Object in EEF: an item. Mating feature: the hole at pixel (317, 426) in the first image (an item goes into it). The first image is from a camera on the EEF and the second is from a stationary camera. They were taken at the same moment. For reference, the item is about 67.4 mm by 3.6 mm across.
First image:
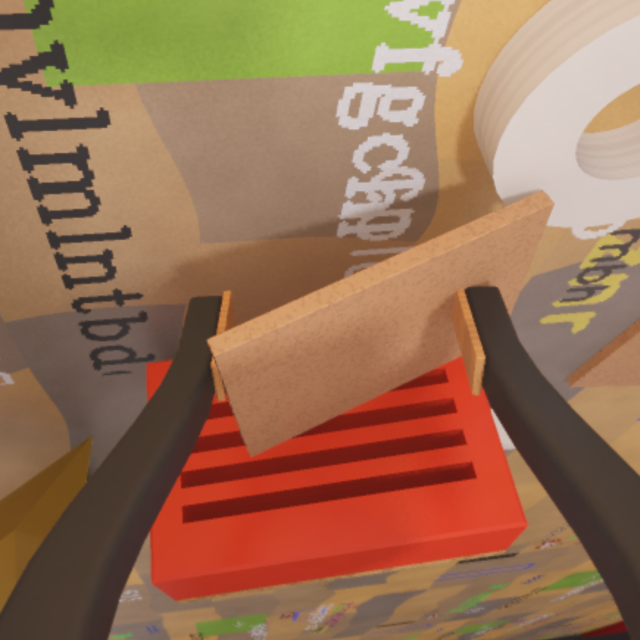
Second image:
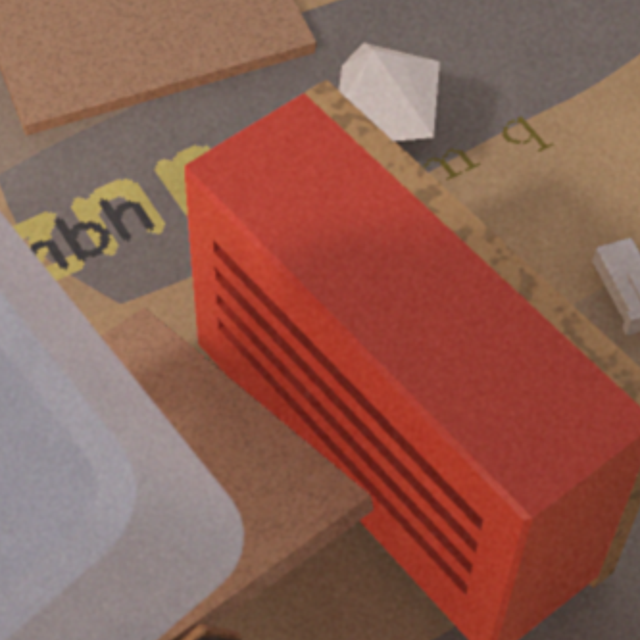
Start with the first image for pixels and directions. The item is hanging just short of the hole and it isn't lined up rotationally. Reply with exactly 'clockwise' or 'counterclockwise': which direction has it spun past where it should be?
counterclockwise

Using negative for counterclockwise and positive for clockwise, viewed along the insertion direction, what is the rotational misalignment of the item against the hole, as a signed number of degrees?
-17.5°

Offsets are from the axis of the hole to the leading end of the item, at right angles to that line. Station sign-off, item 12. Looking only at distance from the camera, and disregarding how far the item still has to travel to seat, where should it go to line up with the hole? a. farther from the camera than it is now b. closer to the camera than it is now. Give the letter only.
b

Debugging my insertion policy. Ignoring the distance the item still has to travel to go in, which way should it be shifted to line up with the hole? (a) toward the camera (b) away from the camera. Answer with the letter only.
a

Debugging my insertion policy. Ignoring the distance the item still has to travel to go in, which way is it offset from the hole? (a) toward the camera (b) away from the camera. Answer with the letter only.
b

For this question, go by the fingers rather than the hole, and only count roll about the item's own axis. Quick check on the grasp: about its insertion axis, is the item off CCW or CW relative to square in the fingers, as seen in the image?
CCW

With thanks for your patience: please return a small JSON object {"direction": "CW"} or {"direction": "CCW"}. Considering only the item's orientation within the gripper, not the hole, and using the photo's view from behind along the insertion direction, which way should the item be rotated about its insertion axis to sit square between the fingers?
{"direction": "CW"}

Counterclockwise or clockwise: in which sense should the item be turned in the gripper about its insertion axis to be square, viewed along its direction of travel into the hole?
Clockwise

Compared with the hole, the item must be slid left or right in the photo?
Left
